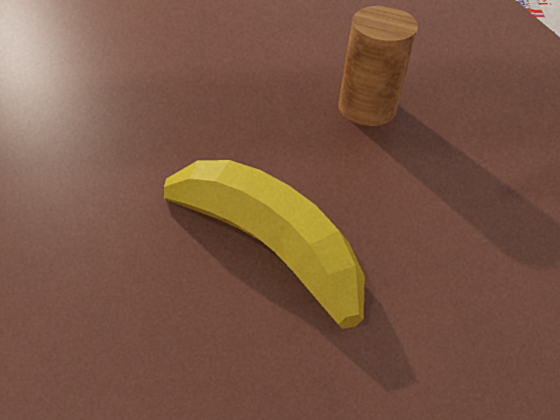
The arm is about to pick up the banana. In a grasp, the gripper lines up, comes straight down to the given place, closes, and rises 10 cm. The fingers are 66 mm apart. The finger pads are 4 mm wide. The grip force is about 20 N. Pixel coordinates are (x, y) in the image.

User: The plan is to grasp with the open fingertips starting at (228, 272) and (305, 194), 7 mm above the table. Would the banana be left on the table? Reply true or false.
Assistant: false
